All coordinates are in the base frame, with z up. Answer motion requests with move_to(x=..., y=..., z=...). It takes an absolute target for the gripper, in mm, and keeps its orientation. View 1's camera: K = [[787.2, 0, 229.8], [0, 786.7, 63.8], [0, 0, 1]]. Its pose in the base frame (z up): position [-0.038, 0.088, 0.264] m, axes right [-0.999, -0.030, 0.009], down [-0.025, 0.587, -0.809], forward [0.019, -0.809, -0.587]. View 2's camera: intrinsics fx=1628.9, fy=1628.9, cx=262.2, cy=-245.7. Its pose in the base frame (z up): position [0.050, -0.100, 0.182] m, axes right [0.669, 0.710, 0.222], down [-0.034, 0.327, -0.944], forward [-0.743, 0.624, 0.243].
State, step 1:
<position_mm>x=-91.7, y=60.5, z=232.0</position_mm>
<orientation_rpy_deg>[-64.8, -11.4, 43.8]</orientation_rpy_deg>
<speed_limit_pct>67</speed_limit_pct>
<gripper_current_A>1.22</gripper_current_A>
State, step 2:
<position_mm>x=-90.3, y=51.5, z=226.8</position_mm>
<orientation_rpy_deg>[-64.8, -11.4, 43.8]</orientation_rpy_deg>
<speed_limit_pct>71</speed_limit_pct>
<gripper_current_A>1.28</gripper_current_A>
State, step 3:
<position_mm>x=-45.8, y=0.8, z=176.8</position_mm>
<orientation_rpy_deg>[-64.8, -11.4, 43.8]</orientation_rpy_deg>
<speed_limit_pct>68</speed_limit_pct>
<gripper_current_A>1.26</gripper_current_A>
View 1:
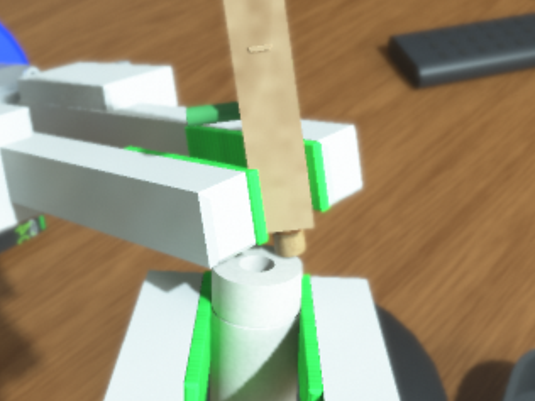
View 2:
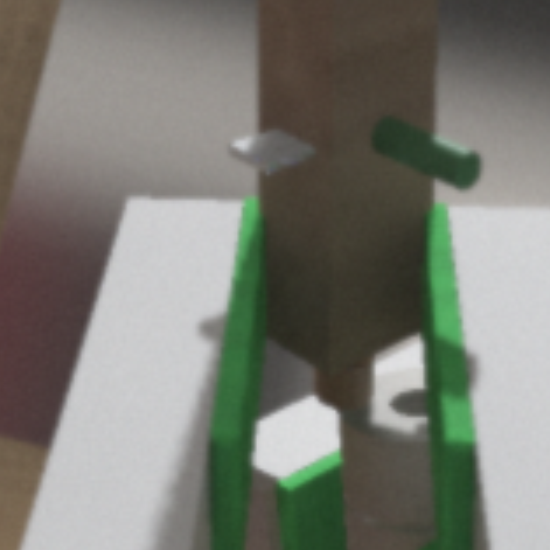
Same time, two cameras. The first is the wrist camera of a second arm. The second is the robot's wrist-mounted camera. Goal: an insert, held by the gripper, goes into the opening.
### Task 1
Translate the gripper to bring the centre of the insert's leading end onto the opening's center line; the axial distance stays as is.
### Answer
move_to(x=-40.4, y=4.2, z=178.3)
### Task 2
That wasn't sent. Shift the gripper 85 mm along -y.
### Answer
move_to(x=-45.8, y=-84.2, z=176.8)
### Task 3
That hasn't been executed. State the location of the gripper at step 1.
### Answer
x=-91.7, y=60.5, z=232.0
